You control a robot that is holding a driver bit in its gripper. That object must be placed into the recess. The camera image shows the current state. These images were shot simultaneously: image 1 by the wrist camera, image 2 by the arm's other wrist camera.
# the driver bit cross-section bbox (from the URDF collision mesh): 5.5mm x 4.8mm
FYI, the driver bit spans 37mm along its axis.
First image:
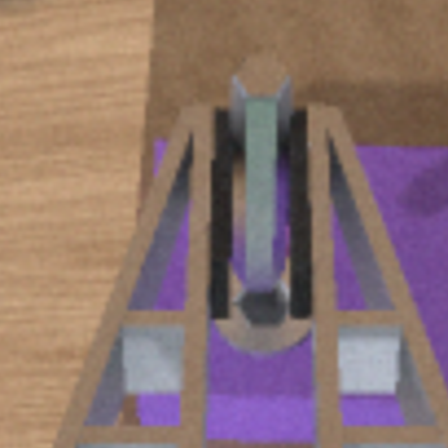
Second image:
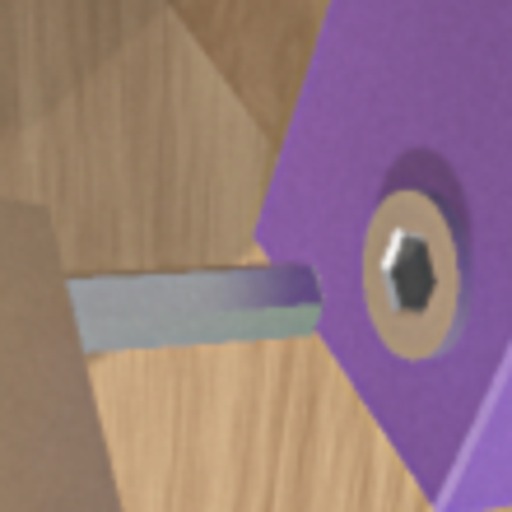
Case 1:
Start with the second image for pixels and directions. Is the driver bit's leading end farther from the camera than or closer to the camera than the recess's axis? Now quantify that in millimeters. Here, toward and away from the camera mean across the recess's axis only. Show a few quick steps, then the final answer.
The second image: tip at [306, 298], recess at [408, 275]
The first image: tip at [258, 272], recess at [264, 301]
Let g be the gap along the axis, d the offset away from the second image's camera, and s the offset downward in the second image
s ≈ 1.0 mm
In the second image it looks 6.9 mm out along the axis: 0.83 g + 0.56 d = 6.9
In the first image it looks -0.6 mm across the axis (right is positive): -0.65 d - 0.76 s = -0.6
Solving: g = 8.5 mm, d = -0.2 mm
=> 0.2 mm closer

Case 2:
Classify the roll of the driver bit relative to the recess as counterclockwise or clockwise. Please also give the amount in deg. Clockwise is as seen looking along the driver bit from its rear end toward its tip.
2 degrees counterclockwise

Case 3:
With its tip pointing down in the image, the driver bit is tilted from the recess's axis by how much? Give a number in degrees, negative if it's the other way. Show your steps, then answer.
Tip at [306, 298]
10 mm back along its center line: [173, 307]
If it were straight, that would be at [174, 308]
The difference has a component of 1.6 px up in the image
At about 15.32 px/mm, that's 1.6 / 15.32 = 0.1 mm
Its rear end leans asin(0.1 / 10) = 1° that way, so its tip points down in the image
=> 1
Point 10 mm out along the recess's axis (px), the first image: [264, 258]
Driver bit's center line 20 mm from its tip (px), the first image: [260, 173]
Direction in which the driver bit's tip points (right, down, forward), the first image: [-0.01, 0.58, 0.82]
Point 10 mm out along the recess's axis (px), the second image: [285, 285]
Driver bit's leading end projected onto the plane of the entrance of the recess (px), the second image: [411, 289]
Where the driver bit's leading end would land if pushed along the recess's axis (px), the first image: [258, 308]

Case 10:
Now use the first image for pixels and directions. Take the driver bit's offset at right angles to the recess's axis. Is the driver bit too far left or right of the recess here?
left

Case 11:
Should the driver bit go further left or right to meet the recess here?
right
